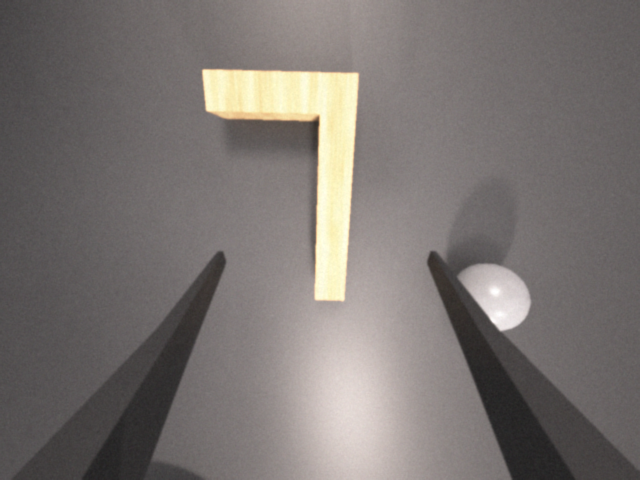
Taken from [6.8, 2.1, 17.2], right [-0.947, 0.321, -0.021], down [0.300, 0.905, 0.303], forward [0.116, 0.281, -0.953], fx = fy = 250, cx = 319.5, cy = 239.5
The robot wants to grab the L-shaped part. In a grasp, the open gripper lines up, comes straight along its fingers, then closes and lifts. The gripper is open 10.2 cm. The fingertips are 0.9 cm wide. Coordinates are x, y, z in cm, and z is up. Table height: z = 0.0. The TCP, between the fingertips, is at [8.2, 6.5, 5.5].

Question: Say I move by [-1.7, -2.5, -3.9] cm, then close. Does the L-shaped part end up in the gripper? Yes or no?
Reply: Yes
